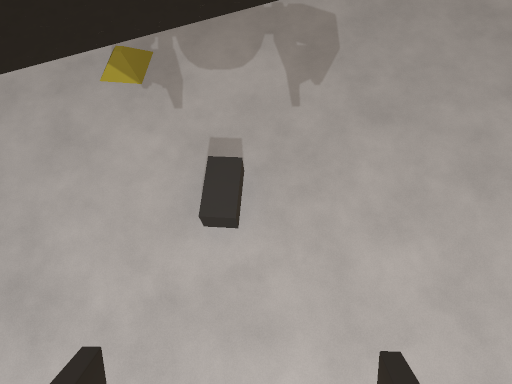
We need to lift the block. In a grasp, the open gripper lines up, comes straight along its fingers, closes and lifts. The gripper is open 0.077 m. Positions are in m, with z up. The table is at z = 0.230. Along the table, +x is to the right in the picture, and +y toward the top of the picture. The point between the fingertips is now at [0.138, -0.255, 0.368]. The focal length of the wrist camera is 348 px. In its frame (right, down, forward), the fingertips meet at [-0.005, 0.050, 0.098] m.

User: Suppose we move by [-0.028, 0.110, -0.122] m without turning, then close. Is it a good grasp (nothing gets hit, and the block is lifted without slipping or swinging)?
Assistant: Yes.

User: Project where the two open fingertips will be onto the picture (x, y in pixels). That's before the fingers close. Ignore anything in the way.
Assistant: [167, 200] and [270, 199]

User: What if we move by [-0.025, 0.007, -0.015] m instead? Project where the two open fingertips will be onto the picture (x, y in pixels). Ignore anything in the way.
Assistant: [55, 343] and [283, 346]

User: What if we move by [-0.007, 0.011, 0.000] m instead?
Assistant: [87, 328] and [346, 331]

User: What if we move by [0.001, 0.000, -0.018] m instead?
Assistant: [129, 368] and [365, 372]

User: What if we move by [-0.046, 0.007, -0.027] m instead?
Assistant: [17, 347] and [225, 350]
